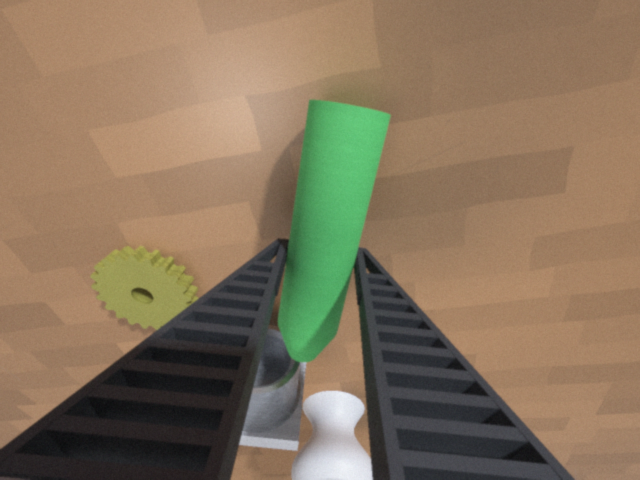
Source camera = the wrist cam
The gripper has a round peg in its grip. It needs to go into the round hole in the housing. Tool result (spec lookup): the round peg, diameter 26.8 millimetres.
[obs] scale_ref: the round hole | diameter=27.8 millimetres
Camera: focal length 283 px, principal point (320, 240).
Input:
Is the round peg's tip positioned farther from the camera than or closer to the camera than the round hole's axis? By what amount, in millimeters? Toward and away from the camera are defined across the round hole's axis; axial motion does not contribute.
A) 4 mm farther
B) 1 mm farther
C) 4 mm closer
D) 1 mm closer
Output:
D
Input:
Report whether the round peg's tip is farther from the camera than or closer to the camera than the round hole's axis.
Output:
Closer
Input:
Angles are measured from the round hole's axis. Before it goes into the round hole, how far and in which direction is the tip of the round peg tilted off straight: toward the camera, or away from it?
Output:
9° toward the camera
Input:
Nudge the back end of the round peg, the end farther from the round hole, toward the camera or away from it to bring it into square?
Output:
Toward the camera
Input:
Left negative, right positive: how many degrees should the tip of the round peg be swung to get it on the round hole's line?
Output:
4°
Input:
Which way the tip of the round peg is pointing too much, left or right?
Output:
It points too much to the left.
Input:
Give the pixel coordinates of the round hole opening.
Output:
(261, 355)
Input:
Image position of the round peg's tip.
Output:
(302, 350)
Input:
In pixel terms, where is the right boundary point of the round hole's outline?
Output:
(291, 355)
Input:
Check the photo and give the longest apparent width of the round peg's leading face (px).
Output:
30
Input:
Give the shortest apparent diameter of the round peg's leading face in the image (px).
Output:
22
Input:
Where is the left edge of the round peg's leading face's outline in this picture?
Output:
(287, 349)
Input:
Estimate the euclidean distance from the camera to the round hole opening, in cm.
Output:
14.6 cm
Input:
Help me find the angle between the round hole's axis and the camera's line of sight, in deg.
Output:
36
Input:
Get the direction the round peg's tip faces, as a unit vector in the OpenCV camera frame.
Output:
[-0.17, 0.91, 0.38]
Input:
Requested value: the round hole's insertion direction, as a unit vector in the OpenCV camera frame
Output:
[-0.10, 0.85, 0.52]
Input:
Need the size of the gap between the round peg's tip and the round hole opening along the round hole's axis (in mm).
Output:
5
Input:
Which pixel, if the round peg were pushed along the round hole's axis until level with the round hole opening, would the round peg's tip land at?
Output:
(302, 358)
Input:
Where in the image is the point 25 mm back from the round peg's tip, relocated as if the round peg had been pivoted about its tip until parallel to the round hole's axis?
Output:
(307, 312)
